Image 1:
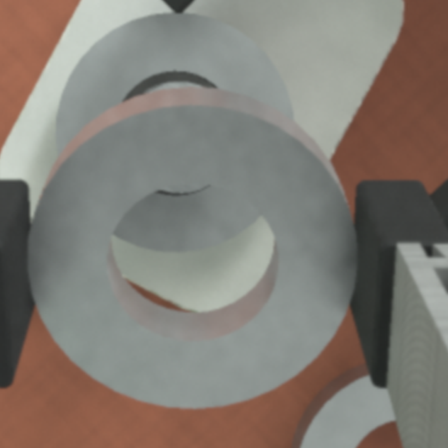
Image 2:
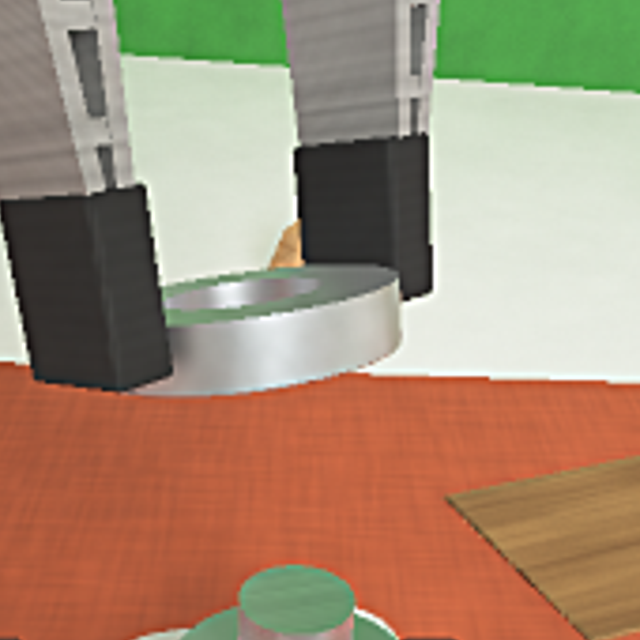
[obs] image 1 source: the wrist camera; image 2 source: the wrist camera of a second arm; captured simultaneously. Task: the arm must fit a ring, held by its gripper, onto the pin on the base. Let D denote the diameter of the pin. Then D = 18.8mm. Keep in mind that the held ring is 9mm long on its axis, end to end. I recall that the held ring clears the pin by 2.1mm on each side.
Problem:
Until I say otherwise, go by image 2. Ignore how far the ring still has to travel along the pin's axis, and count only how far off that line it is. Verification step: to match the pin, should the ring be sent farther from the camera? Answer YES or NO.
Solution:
NO
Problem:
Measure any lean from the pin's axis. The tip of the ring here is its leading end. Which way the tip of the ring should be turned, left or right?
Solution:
It should be turned to the left.
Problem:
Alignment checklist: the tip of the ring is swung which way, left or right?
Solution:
right
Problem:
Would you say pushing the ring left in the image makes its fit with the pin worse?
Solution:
Yes
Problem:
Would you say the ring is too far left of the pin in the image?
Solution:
Yes
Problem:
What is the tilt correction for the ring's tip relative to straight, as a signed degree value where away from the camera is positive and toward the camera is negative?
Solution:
+13°
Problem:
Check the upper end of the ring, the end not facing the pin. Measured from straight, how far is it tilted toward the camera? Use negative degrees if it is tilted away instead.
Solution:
-13°
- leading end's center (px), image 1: (192, 238)
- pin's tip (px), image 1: (180, 137)
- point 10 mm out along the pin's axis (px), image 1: (184, 140)
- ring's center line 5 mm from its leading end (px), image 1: (192, 252)
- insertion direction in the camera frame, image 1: [-0.08, -0.12, 0.99]
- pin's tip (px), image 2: (297, 598)
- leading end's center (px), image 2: (249, 357)
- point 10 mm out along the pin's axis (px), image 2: (300, 546)
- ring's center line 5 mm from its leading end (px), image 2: (244, 322)
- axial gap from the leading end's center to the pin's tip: 37 mm
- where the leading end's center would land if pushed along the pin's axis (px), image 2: (244, 565)
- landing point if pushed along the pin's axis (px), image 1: (179, 210)
